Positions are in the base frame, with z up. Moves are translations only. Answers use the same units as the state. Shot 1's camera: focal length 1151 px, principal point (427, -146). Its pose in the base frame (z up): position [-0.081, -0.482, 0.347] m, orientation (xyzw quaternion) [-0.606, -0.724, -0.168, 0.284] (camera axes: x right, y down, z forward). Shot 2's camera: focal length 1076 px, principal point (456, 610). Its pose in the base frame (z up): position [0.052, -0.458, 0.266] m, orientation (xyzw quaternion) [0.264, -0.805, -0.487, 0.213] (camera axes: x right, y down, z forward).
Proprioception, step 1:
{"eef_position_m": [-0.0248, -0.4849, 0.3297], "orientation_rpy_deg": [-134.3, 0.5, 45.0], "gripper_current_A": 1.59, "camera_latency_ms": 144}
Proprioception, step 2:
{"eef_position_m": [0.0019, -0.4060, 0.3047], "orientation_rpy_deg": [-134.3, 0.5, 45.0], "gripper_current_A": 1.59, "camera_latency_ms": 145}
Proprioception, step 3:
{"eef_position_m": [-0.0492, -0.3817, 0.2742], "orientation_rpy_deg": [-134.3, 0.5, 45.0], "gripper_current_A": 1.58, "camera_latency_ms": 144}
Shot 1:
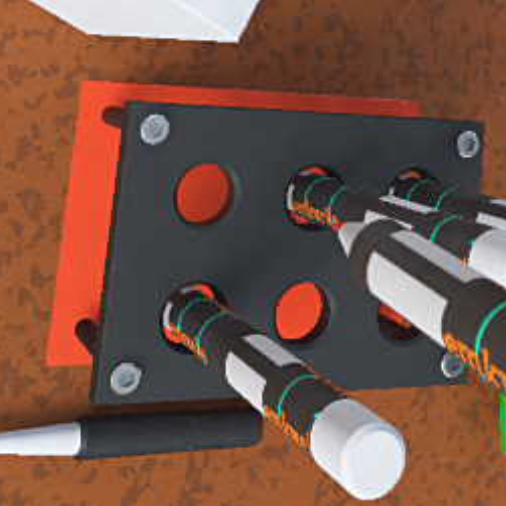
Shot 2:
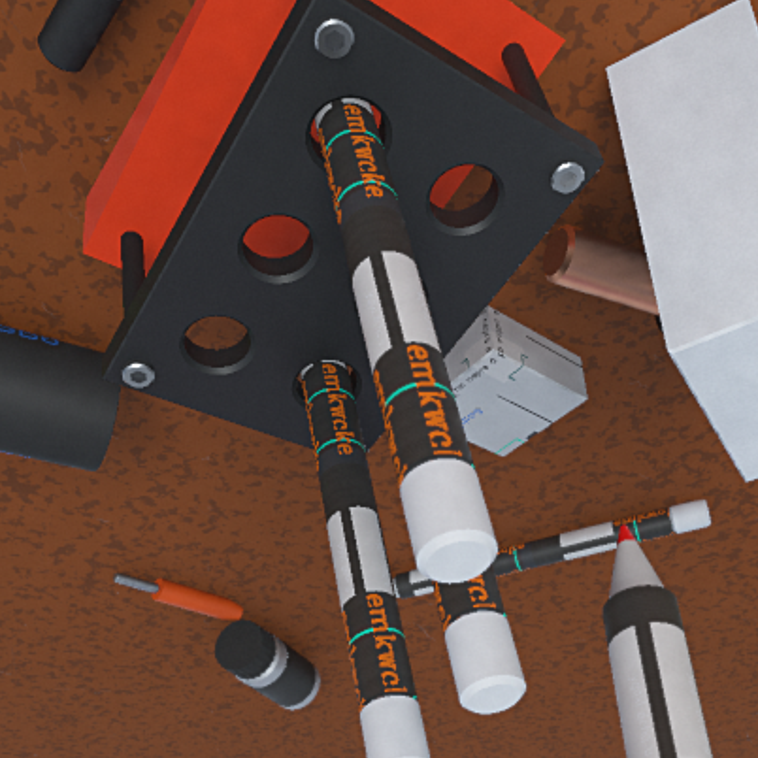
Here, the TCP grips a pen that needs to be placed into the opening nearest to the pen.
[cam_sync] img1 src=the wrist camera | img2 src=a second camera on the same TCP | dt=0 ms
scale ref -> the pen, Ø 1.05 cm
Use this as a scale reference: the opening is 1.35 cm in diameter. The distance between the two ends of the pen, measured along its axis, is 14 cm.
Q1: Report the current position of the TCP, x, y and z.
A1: [-0.0492, -0.3817, 0.2742]

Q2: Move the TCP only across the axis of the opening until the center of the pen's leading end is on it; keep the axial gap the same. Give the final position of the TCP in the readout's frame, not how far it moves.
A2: [-0.0439, -0.3778, 0.2749]

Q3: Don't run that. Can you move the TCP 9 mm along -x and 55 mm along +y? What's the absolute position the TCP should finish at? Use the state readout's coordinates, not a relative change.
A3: [-0.0582, -0.3267, 0.2742]
